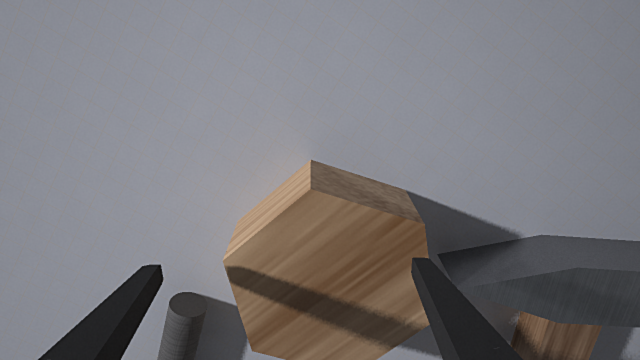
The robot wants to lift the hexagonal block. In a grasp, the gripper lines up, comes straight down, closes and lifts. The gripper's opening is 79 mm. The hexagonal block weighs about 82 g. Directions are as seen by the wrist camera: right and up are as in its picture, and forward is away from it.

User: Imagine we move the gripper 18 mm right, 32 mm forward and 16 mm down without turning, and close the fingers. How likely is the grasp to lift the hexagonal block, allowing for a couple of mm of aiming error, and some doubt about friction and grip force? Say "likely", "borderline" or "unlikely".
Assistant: borderline
